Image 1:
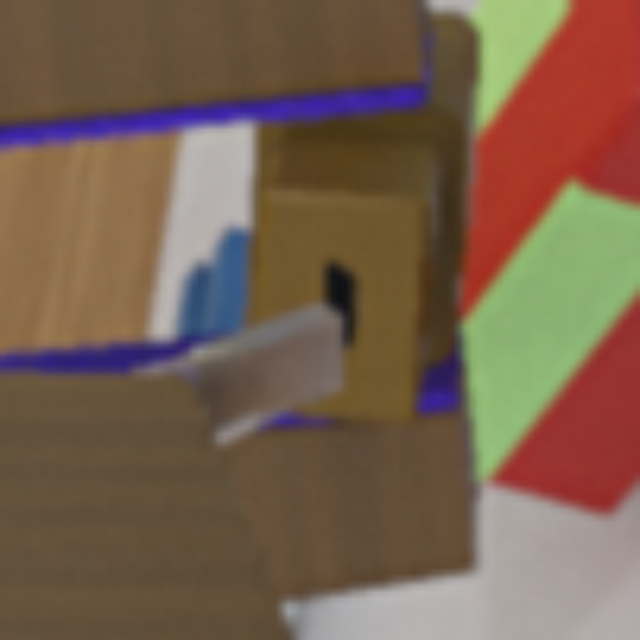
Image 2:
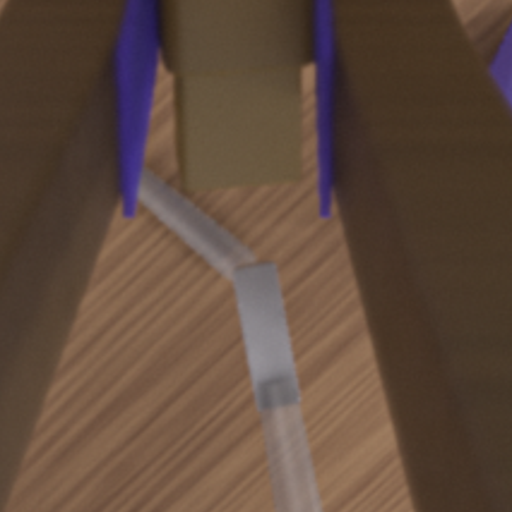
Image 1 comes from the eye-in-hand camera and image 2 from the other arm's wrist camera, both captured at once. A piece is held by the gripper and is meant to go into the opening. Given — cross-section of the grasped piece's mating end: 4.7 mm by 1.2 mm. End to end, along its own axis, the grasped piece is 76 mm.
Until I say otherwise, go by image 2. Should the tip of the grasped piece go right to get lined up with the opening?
no
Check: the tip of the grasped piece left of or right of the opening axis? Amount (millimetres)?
right, 1 mm
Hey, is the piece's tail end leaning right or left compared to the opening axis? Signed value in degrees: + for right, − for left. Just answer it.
9
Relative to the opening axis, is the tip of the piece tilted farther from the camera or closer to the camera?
farther
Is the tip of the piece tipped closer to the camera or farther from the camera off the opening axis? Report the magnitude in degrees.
farther, 17°
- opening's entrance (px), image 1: [339, 310]
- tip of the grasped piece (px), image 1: [331, 350]
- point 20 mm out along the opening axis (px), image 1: [313, 432]
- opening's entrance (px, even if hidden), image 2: [237, 168]
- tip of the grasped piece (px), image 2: [253, 264]
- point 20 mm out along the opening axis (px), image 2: [240, 331]
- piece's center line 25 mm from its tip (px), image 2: [294, 488]
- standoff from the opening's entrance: 12 mm
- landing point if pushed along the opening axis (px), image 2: [252, 165]
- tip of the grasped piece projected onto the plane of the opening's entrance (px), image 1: [346, 281]
